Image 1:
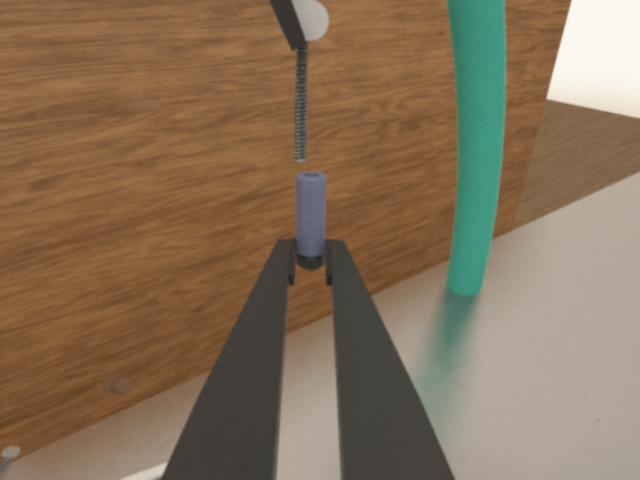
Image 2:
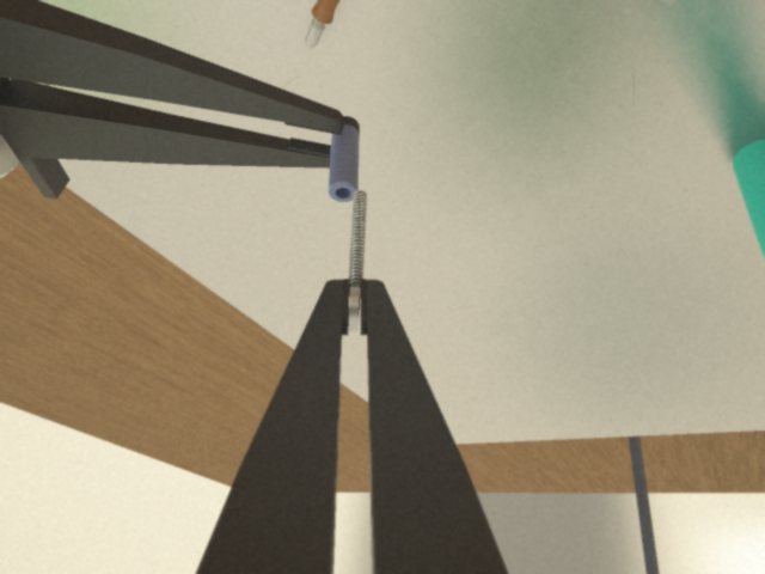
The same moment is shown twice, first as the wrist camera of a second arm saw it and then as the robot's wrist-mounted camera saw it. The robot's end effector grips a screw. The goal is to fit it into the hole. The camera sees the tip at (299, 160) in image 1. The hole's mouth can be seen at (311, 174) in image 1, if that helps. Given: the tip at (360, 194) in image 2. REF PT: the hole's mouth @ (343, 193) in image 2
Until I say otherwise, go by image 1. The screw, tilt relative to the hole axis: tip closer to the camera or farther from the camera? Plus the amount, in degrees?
Farther, 1.5°

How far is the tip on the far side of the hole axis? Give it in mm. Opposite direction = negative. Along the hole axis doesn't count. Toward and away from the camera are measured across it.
5

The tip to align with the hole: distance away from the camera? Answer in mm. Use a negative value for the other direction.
-5

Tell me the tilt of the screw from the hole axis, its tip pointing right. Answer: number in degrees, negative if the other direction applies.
-1.4

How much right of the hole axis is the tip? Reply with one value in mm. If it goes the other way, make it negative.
-3

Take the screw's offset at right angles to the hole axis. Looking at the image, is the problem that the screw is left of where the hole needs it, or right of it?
It's left of it.
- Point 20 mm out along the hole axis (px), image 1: (311, 101)
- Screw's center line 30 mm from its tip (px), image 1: (302, 47)
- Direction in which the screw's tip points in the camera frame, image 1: [-0.04, 0.91, 0.42]
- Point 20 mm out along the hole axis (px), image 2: (340, 250)
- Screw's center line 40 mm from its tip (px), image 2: (353, 322)
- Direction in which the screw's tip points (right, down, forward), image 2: [0.02, -0.86, 0.50]
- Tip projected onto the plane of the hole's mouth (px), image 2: (360, 186)
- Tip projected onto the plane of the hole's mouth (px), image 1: (299, 170)

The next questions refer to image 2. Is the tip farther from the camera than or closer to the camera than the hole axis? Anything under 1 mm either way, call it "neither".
Closer

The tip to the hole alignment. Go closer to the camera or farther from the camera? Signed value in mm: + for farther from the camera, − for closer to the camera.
3
